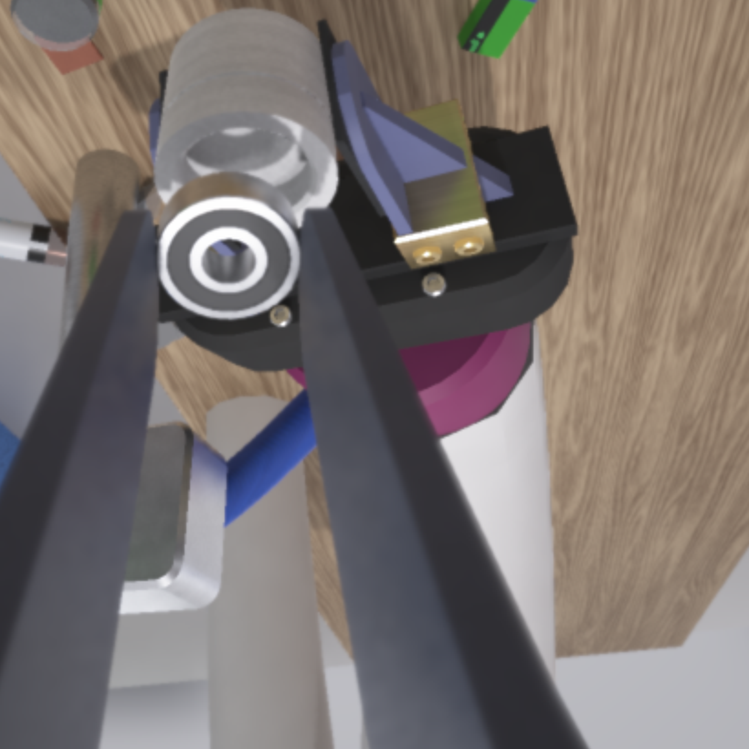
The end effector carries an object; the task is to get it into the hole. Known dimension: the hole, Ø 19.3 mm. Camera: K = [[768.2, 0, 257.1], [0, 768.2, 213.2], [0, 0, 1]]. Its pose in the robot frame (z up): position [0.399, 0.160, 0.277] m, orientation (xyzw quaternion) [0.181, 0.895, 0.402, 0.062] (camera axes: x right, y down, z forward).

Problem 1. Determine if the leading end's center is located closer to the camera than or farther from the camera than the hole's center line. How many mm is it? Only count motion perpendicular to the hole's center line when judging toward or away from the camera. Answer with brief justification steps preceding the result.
Leading end at (228, 233), hole at (245, 180)
Gap along the axis ≈ 12.1 mm
Pushed straight in, it lands at (232, 168)
Its miss has a component of 11.6 px closer to the camera
Scale that way ≈ 4.79 px/mm
Offset = 11.6 / 4.79 = 2.4 mm
So: 2.4 mm closer
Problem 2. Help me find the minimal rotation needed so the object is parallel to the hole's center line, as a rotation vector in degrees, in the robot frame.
[-17, 10, 1]
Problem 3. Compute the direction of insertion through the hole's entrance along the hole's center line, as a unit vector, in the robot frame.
[-0.06, 0.00, -1.00]
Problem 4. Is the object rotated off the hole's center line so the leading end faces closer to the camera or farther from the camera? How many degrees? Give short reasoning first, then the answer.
If it were straight, the object would be seen about 51° from end-on
It's seen about 31° from end-on
Its tail end leans 51 - 31 = 20° closer to the camera, so its leading end points farther from the camera
So: 20° farther
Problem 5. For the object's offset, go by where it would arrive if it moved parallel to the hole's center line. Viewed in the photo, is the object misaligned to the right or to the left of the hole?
Left
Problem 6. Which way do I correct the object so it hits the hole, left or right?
right
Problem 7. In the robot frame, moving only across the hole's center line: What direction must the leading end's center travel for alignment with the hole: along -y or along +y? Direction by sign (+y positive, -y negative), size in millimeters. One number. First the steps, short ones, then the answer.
Move right ≈ 2.1 mm, along [-0.91, 0.42, 0.05]
Move farther from the camera ≈ 2.4 mm, along [0.42, 0.91, -0.03]
y: 2.1 × 0.42 + 2.4 × 0.91 = 3.1 mm
So: 3.1
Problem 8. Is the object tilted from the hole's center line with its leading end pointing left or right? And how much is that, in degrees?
2° left
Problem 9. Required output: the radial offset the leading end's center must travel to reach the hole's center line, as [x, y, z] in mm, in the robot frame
[-0.8, 3.1, 0.0]
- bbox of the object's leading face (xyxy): [158, 171, 297, 290]
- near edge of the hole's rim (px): (248, 132)
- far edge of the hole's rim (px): (243, 222)
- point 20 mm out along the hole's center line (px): (241, 294)
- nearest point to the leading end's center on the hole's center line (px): (243, 245)
